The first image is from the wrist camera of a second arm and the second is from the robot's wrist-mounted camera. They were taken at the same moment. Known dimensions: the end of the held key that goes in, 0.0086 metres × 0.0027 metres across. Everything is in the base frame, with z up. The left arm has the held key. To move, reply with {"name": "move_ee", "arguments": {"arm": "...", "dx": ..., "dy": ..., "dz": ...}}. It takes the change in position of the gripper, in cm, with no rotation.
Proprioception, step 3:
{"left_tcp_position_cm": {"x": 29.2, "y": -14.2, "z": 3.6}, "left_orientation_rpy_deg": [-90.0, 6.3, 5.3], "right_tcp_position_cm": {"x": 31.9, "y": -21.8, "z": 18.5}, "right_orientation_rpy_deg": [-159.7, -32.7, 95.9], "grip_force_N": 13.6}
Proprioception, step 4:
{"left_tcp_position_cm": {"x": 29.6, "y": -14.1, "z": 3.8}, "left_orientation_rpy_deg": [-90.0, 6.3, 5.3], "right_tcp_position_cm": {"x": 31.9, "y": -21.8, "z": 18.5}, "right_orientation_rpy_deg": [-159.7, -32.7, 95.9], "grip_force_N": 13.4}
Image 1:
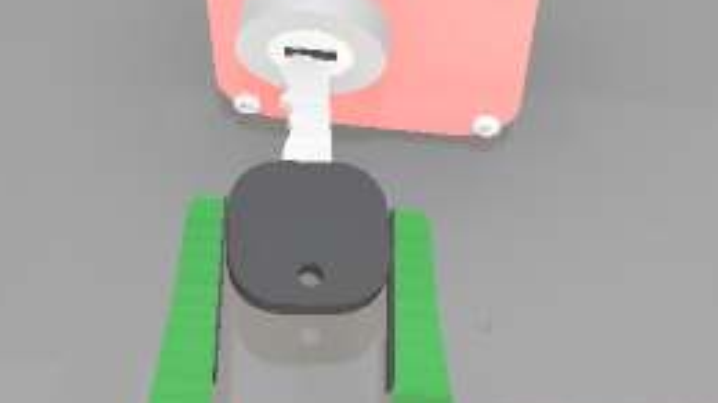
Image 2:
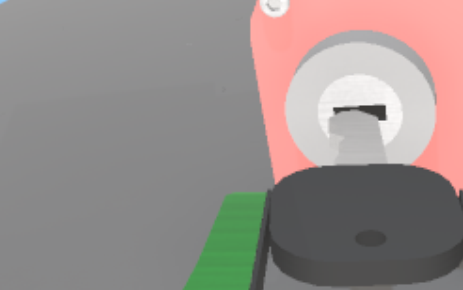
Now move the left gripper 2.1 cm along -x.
{"name": "move_ee", "arguments": {"arm": "left", "dx": -2.1, "dy": 0.0, "dz": 0.0}}
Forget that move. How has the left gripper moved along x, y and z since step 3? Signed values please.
{"x": 0.4, "y": 0.1, "z": 0.2}
